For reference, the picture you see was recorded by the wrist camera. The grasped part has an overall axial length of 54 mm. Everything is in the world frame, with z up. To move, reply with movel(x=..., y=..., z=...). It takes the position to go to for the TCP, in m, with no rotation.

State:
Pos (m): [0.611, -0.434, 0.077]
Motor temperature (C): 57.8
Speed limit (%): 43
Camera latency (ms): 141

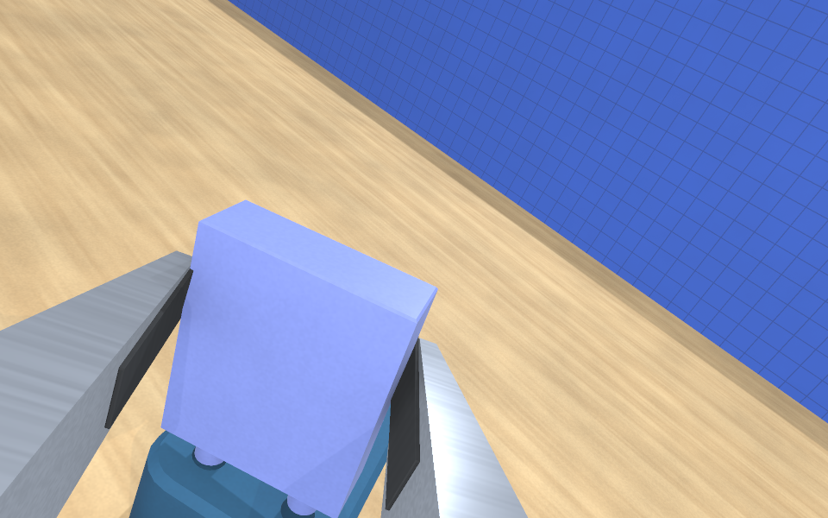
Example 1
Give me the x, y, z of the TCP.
[0.611, -0.434, 0.077]

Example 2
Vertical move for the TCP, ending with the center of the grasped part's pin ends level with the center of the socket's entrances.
movel(x=0.611, y=-0.434, z=0.076)

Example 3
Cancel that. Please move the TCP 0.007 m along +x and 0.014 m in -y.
movel(x=0.618, y=-0.448, z=0.077)
